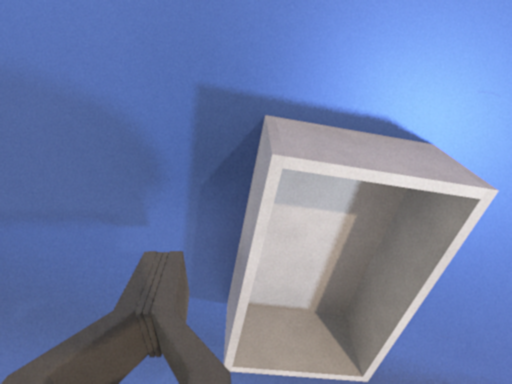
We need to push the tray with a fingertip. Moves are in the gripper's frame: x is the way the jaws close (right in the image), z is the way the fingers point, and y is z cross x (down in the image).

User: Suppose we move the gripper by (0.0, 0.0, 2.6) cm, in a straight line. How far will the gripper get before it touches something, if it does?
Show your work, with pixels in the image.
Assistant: Path of the gripper's tip: (167, 273) to (180, 232)
Height above the table: 3.5 cm to 0.9 cm
Nothing is in the way.
Answer: All the way

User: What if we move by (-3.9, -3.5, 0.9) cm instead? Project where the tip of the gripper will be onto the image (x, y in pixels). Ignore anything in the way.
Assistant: (49, 188)

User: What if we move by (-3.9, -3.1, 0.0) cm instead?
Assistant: (39, 211)
